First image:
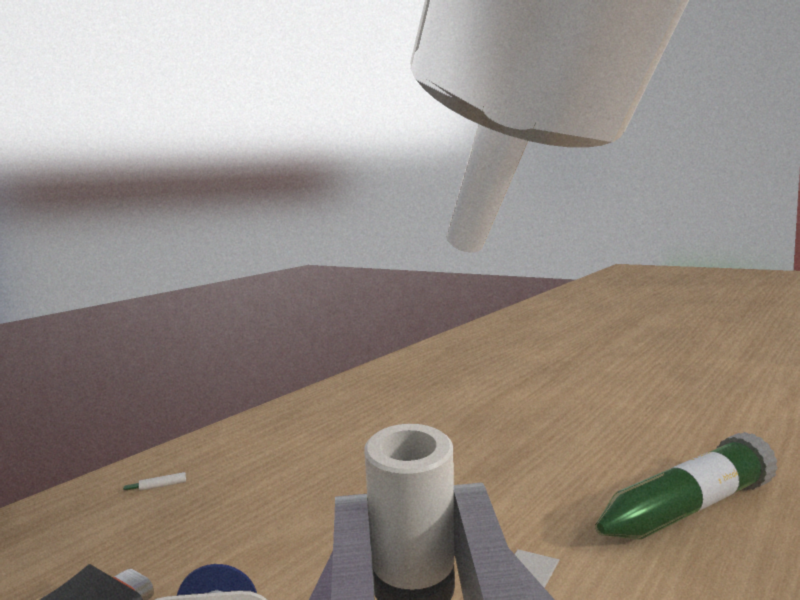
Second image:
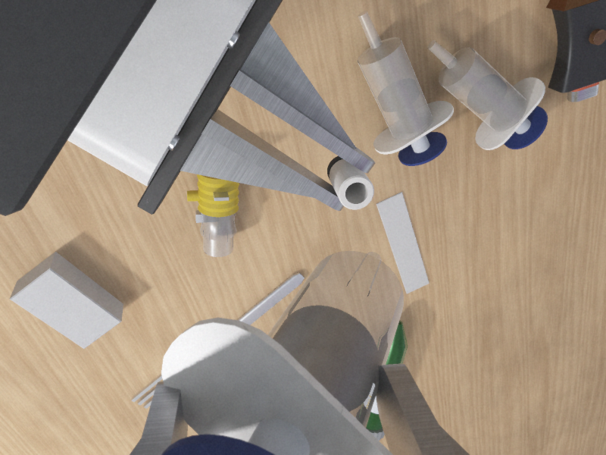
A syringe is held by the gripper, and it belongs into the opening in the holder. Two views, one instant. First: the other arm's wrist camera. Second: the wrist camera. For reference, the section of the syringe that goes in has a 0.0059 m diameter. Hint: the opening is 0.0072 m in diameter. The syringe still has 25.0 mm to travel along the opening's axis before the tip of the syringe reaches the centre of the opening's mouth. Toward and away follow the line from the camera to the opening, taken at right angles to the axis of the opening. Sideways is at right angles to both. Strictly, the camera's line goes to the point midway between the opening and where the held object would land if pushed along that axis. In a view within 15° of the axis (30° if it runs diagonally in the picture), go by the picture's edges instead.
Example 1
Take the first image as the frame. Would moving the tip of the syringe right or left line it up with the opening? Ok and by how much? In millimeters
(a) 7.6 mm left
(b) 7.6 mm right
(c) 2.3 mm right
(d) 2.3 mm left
a
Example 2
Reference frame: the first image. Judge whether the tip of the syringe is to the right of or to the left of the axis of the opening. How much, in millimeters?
Right, 7.6 mm
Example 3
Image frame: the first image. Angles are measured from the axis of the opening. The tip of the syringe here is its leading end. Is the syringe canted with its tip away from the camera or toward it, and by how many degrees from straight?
Tip away from the camera, 21°
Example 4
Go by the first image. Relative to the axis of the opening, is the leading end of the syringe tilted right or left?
Left
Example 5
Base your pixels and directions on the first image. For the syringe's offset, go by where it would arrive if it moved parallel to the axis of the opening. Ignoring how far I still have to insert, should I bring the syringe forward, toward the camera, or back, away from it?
I should bring it forward.
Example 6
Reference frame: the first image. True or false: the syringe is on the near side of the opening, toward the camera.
False
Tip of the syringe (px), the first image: (464, 240)
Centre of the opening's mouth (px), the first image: (408, 444)
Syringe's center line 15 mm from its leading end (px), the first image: (503, 130)
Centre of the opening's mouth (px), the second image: (356, 193)
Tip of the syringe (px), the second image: (372, 259)
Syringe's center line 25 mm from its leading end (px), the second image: (349, 305)
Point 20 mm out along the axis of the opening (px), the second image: (372, 219)
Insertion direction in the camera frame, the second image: [-0.12, -0.42, 0.90]
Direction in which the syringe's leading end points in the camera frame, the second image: [0.33, -0.37, 0.87]
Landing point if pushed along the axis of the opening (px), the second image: (353, 222)
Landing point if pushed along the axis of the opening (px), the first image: (465, 419)
